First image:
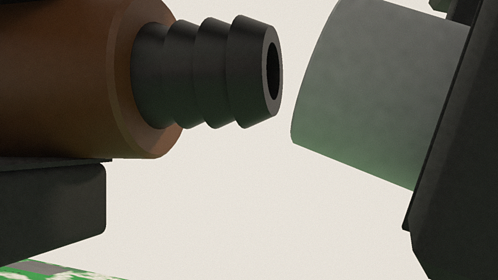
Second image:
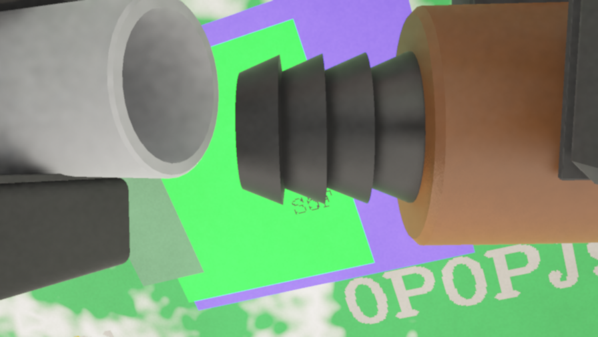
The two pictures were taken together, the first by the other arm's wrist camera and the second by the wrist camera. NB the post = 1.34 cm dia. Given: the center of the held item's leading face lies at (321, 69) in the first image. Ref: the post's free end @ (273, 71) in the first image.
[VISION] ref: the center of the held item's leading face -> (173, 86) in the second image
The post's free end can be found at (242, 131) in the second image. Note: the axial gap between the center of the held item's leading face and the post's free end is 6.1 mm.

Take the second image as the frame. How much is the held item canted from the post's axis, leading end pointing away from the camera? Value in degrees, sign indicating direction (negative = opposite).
-22
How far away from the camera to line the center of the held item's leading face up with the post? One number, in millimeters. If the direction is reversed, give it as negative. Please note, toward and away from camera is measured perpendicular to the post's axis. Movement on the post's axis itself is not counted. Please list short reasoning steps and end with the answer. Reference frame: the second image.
The second image: leading end at (173, 86), post at (242, 131)
The first image: leading end at (321, 69), post at (273, 71)
Let g be the gap along the axis, d the offset away from the second image's camera, and s the offset downward in the second image
s ≈ -4.1 mm
In the second image it looks 6.0 mm out along the axis: 0.99 g - 0.11 d = 6.0
In the first image it looks 0.0 mm across the axis (down is positive): 0.99 d + 0.11 s = 0.0
Solving: g = 6.1 mm, d = 0.5 mm
Answer: -0.5
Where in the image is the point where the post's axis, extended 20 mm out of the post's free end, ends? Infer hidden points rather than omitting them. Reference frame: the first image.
(461, 63)
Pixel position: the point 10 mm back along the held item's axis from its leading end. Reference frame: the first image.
(415, 102)
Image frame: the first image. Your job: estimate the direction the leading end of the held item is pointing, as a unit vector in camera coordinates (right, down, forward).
[-0.90, -0.37, 0.25]
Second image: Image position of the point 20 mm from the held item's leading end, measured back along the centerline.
(11, 95)
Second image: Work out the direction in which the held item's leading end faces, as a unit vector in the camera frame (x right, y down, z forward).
[0.92, 0.01, -0.38]
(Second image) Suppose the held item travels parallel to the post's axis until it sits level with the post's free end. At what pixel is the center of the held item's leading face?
(241, 84)
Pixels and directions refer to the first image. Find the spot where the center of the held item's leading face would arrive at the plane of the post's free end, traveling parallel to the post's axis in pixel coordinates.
(264, 71)
